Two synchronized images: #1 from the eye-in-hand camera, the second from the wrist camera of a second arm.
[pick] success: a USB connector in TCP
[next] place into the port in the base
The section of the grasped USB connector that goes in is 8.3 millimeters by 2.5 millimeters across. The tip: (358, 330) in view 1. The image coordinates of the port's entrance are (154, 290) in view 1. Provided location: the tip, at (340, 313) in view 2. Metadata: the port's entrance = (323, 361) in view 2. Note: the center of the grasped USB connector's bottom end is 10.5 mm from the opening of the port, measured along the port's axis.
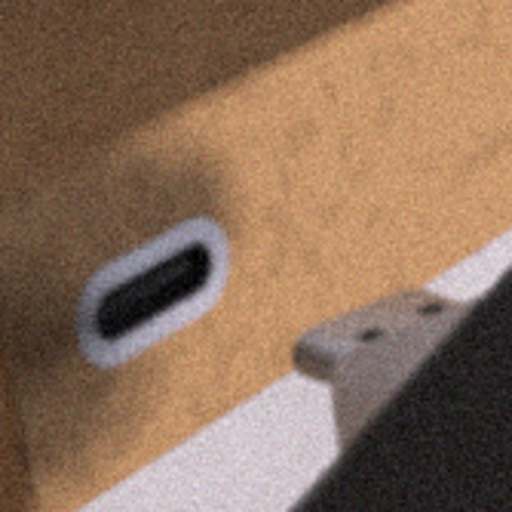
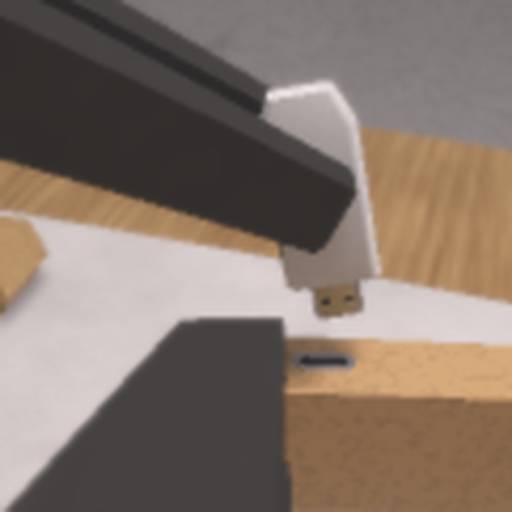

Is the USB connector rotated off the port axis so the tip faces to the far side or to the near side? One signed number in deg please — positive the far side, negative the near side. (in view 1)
13
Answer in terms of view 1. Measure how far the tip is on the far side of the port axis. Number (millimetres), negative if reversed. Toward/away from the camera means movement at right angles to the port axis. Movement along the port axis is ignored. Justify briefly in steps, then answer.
View 1: tip at (358, 330), port at (154, 290)
View 2: tip at (340, 313), port at (323, 361)
Let g be the gap along the axis, d the offset away from view 1's camera, and s the offset downward in view 1
s ≈ 0.0 mm
In view 1 it looks 9.5 mm out along the axis: 0.77 g + 0.64 d = 9.5
In view 2 it looks 8.1 mm out along the axis: 0.82 g - 0.24 d - 0.51 s = 8.1
Solving: g = 10.5 mm, d = 2.2 mm
So: 2.2
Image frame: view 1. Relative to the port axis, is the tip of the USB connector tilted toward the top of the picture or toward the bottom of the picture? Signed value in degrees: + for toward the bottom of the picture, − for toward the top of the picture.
-6
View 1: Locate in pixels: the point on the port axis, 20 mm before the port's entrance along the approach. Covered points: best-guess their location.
(501, 358)
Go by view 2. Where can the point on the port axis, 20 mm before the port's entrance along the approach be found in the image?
(333, 258)
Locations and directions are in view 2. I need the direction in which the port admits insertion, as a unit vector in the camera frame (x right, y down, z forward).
[-0.11, 0.81, 0.57]
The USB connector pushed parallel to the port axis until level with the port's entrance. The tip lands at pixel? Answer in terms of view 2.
(334, 365)
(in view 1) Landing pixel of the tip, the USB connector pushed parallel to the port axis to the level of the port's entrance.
(183, 295)
